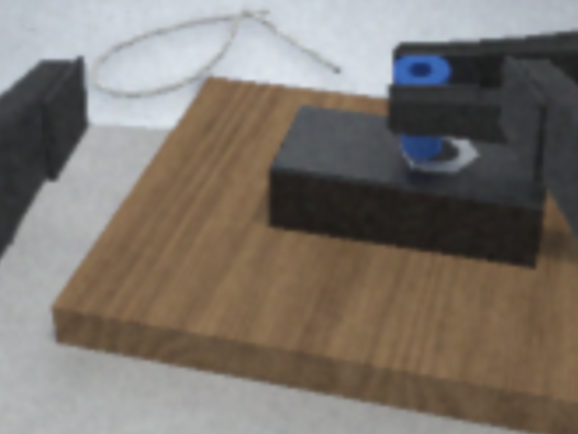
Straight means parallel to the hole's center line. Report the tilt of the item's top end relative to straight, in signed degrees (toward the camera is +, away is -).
+6.9°
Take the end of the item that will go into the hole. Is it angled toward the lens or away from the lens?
Away from the lens
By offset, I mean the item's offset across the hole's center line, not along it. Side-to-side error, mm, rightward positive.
-5 mm
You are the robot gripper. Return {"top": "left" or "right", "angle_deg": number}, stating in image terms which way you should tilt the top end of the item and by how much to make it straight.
{"top": "right", "angle_deg": 3.8}
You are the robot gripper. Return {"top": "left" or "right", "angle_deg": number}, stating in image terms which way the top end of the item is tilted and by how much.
{"top": "left", "angle_deg": 3.8}
